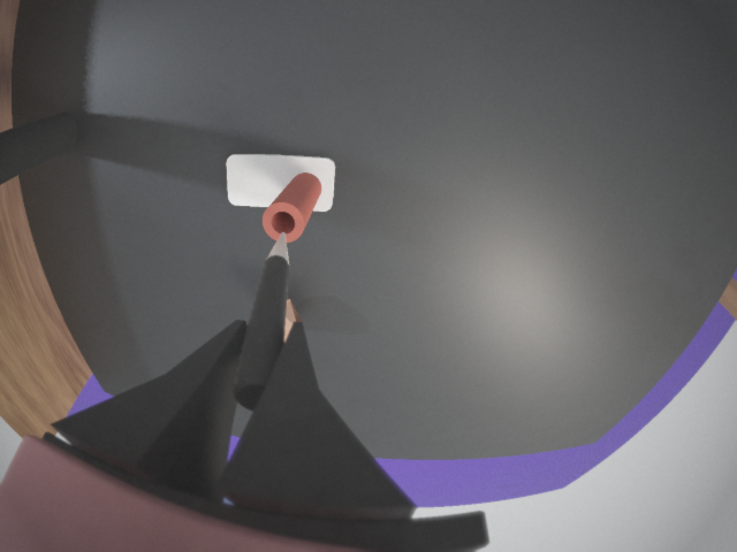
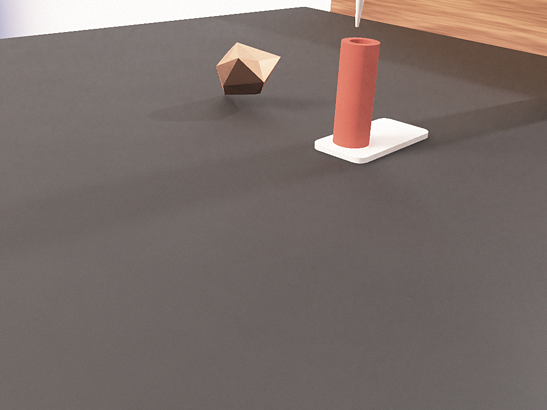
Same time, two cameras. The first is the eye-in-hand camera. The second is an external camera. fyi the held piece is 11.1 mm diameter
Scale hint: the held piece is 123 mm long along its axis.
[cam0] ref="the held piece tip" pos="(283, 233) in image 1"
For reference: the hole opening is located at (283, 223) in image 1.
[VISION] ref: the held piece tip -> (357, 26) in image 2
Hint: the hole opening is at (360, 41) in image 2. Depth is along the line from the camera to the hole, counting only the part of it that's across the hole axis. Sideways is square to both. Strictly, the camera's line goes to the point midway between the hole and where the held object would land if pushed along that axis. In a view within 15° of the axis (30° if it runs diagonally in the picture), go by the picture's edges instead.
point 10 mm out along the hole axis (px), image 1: (278, 230)
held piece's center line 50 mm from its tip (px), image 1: (276, 267)
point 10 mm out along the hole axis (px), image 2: (362, 26)
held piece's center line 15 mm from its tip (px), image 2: (359, 4)
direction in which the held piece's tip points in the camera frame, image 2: [-0.03, 0.77, 0.63]
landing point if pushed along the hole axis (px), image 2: (355, 41)
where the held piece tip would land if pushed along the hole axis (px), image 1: (287, 226)
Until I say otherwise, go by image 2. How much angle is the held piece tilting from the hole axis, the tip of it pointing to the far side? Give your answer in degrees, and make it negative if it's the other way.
14
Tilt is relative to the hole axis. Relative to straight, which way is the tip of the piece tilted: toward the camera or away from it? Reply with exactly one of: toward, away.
away
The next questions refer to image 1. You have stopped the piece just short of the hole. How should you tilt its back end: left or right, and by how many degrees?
Left, 5°
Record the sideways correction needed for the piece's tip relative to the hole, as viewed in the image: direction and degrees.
Right, 5°
